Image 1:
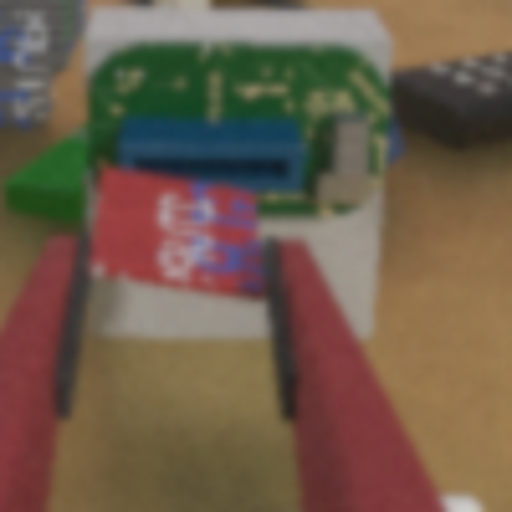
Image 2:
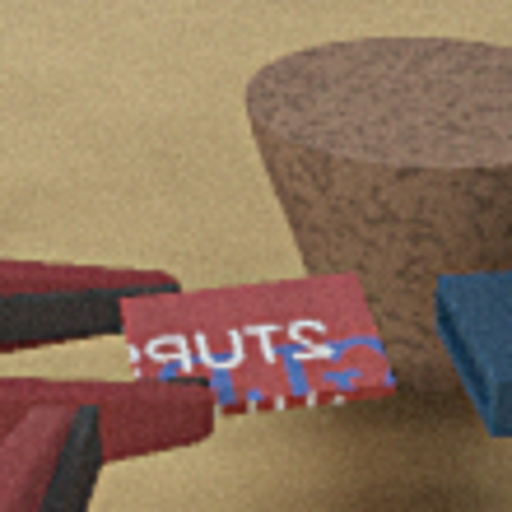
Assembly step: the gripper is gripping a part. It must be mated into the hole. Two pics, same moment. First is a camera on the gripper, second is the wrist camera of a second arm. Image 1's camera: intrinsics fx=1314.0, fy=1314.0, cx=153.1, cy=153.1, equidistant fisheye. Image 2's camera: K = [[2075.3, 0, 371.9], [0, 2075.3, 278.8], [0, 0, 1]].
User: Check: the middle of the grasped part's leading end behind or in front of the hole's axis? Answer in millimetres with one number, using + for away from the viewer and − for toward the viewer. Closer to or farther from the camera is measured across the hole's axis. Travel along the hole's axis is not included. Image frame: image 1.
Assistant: -1

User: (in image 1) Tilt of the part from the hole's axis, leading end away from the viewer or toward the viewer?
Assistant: toward

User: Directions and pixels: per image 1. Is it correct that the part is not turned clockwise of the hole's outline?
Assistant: No

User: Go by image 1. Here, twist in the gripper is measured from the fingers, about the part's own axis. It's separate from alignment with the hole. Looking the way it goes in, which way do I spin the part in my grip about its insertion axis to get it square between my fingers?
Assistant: Counterclockwise

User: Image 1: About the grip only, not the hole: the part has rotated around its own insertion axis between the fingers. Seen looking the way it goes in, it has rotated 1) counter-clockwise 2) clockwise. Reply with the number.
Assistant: 2

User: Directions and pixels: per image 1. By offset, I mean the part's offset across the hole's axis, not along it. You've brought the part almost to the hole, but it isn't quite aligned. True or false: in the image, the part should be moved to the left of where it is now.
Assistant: False

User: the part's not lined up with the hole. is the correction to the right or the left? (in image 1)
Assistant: to the right

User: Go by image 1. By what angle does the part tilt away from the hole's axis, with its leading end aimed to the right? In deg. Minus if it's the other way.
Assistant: 0
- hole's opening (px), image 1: (211, 169)
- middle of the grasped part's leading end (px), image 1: (177, 185)
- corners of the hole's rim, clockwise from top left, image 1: (134, 158), (289, 159), (288, 180), (134, 179)
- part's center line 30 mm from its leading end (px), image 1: (177, 276)
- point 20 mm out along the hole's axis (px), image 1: (214, 216)
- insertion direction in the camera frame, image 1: [0.02, -0.34, 0.94]
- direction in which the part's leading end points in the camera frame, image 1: [0.02, -0.39, 0.92]
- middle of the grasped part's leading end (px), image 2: (375, 331)
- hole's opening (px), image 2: (462, 353)
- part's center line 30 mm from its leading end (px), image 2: (146, 358)
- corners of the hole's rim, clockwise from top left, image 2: (439, 297), (489, 389), (487, 414), (438, 321)
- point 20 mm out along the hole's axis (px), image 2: (311, 364)
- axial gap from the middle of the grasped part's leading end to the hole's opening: 10 mm
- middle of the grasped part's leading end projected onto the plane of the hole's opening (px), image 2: (452, 326)
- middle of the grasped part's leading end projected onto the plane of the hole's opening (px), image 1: (177, 162)
